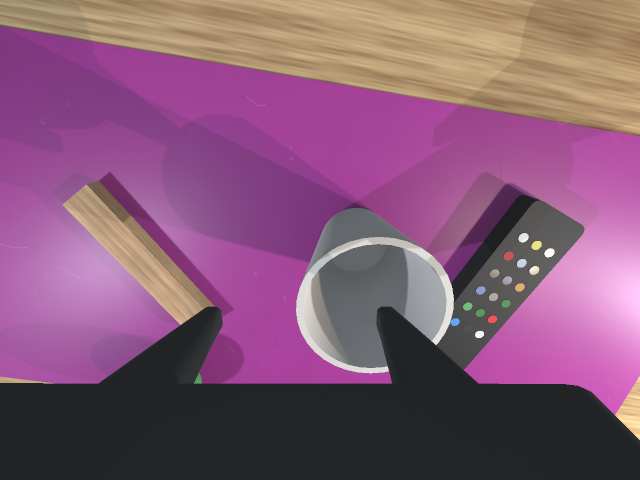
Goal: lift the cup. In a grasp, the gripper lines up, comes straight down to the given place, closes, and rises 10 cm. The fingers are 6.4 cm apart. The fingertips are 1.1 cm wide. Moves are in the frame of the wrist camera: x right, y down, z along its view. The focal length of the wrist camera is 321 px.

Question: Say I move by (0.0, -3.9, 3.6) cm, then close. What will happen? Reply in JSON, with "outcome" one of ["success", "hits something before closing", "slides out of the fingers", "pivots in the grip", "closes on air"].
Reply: {"outcome": "hits something before closing"}
